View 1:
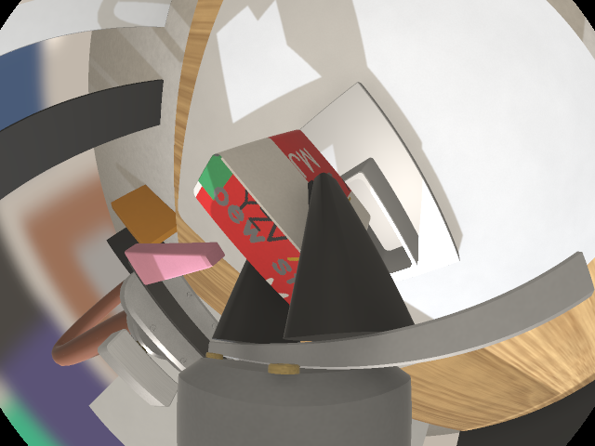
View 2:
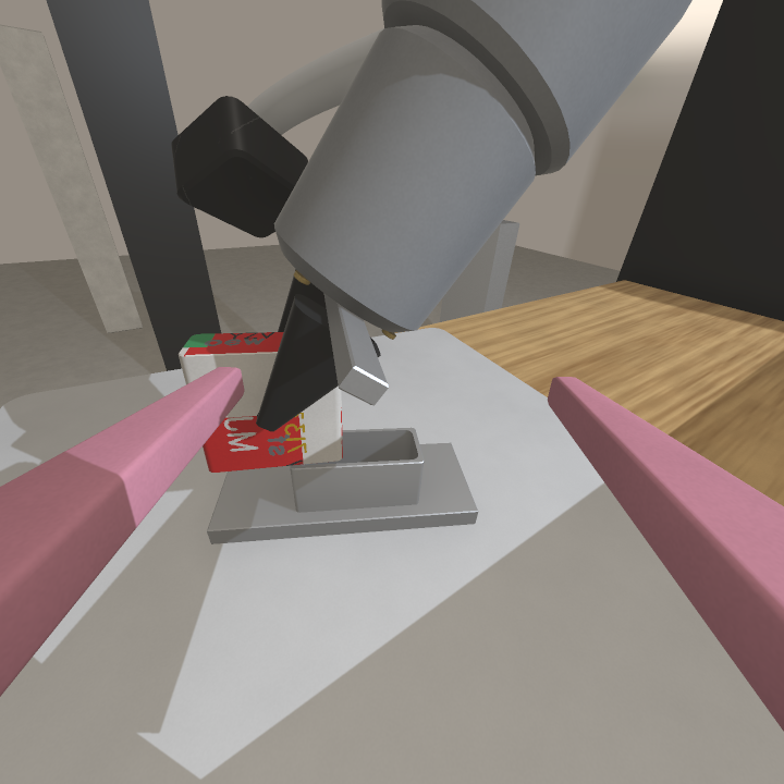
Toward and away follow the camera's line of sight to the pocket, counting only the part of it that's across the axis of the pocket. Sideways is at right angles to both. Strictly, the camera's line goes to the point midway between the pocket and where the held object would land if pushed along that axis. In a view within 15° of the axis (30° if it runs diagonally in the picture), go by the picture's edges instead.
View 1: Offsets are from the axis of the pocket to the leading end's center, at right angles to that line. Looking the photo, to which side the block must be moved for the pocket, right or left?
Right
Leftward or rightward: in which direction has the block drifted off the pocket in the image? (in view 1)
Leftward
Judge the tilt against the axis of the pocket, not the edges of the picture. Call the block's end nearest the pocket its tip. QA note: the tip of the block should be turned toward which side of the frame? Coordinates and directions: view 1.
Right
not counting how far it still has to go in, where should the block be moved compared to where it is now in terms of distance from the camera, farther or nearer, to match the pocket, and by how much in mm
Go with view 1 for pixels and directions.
farther, 9.7 mm
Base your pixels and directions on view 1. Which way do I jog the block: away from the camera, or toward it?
away
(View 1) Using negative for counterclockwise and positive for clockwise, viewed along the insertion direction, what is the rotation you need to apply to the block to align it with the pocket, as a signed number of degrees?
+4°
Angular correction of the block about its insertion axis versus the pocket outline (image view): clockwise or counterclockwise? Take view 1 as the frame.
clockwise
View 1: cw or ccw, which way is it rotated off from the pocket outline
ccw
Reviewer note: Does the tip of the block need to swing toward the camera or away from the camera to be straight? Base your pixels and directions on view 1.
The tip needs to swing 2° toward the camera.
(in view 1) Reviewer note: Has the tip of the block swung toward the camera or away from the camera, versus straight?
The tip has swung 2° away from the camera.
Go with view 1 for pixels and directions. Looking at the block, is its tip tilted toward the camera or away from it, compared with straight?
away
